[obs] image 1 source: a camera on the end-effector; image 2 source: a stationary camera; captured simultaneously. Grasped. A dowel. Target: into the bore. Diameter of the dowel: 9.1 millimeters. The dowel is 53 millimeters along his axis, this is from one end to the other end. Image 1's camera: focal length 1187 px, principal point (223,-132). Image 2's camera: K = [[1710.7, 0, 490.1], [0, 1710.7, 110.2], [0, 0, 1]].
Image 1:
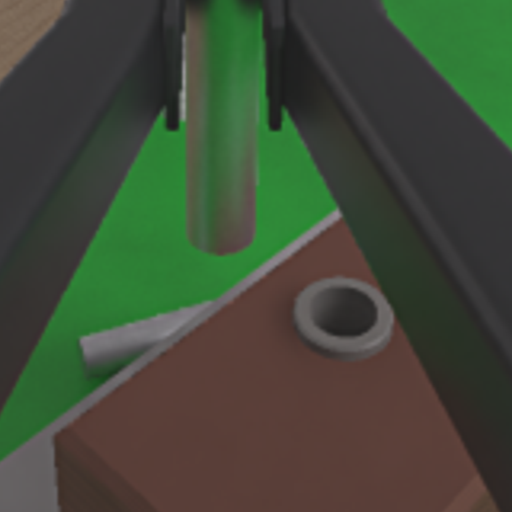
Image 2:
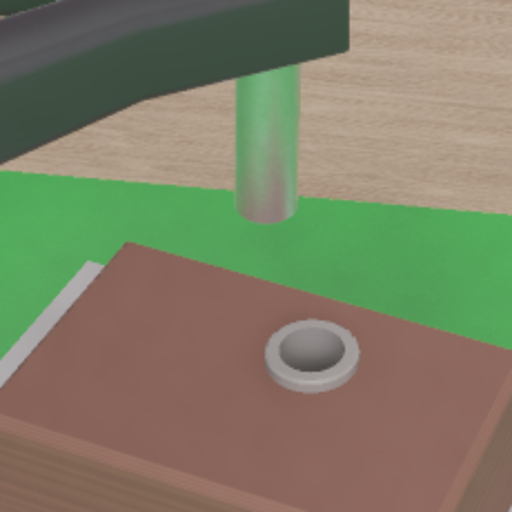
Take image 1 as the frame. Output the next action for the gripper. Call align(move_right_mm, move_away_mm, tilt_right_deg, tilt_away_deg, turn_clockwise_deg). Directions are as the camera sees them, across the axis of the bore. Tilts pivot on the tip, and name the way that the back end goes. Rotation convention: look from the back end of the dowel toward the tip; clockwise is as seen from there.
align(16.7, 2.0, 0, -2, 0)

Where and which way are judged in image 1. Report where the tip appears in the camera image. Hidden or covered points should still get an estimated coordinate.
(220,231)

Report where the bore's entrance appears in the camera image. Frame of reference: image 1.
(343,311)

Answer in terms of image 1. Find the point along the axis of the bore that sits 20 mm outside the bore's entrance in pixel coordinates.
(349,194)

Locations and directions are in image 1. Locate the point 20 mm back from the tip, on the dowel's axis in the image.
(222,102)

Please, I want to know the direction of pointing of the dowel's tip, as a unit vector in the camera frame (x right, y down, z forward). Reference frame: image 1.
[-0.01, 0.92, 0.38]

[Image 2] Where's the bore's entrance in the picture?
(311,349)

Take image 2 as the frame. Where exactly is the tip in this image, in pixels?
(266,204)

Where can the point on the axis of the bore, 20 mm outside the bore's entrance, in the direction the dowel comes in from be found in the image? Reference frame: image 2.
(311,242)

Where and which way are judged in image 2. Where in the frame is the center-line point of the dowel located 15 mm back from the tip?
(267,120)

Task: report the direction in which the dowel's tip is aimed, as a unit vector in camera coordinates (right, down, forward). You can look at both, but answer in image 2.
[-0.08, 0.82, 0.57]

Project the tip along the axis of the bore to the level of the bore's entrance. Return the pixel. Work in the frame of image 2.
(268,280)

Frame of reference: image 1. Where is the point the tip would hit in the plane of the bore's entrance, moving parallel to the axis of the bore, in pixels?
(220,316)
